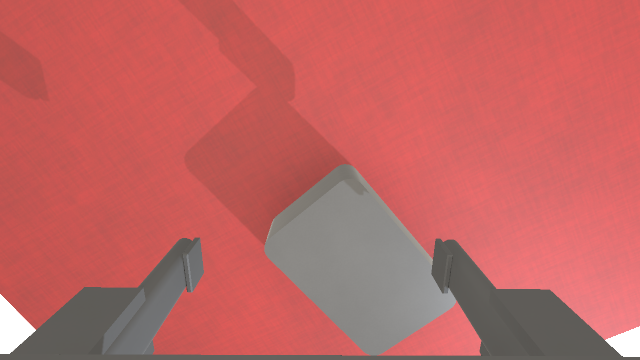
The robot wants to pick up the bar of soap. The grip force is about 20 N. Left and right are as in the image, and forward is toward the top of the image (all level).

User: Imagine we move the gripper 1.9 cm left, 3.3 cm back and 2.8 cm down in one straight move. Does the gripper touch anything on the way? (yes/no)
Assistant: yes

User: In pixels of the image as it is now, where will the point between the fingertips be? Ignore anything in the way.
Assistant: (282, 283)
